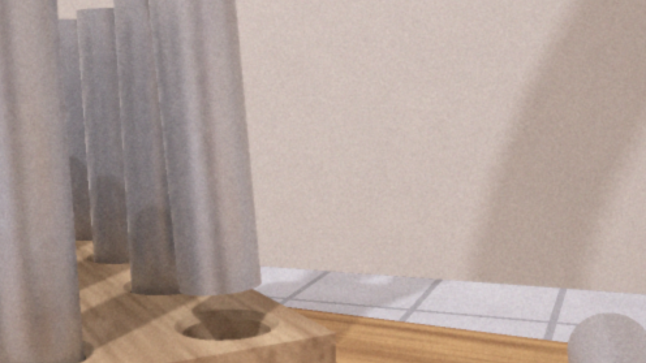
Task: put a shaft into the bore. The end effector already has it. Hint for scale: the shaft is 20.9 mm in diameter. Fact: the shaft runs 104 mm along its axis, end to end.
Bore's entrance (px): [226, 324]
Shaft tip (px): [220, 286]
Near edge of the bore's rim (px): [227, 337]
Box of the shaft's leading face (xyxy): [179, 277, 261, 295]
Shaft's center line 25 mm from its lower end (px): [210, 188]
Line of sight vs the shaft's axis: 79.0°
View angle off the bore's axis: 72.9°
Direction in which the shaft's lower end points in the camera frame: [0.09, 0.99, 0.15]
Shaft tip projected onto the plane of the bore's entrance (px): [221, 314]
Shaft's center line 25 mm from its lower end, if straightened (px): [216, 188]
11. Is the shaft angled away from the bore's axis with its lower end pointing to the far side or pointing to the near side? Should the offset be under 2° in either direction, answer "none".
Near side
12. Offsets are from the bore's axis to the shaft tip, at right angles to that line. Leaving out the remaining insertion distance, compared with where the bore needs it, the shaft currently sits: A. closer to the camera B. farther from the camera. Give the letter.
B
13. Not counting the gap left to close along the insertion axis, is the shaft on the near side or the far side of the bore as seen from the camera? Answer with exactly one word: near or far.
far
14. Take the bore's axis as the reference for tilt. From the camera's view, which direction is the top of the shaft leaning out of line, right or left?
Left
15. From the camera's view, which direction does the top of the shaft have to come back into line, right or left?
Right
